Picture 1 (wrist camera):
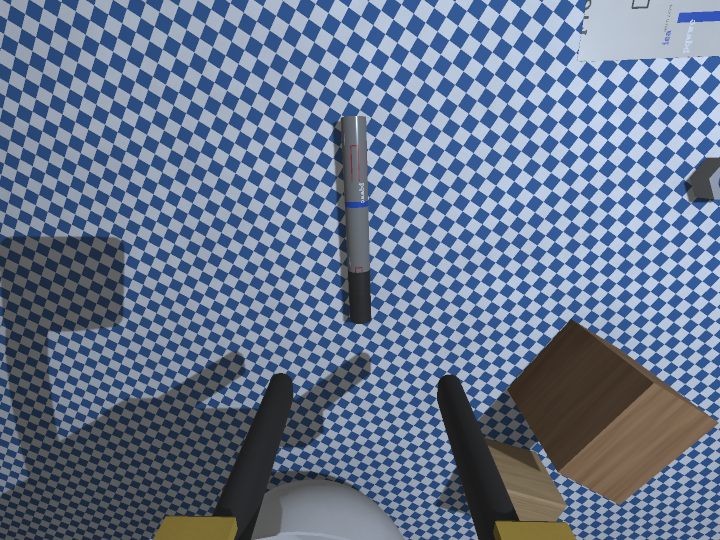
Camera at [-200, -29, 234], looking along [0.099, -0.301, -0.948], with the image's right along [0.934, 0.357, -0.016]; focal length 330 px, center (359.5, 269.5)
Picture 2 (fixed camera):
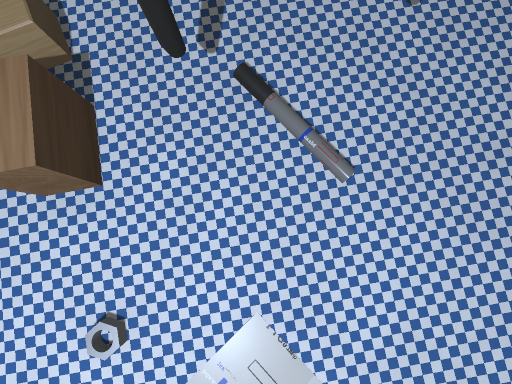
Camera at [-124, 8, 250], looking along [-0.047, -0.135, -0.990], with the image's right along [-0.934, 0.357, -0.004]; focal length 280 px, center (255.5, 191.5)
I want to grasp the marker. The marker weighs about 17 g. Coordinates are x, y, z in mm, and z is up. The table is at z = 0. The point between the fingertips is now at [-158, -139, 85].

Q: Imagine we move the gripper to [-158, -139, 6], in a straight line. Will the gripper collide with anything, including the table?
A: No

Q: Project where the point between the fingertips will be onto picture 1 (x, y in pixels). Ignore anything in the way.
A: [365, 321]

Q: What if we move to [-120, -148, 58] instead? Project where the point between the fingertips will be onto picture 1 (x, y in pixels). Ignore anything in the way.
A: [415, 390]

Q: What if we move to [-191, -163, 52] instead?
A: [302, 368]
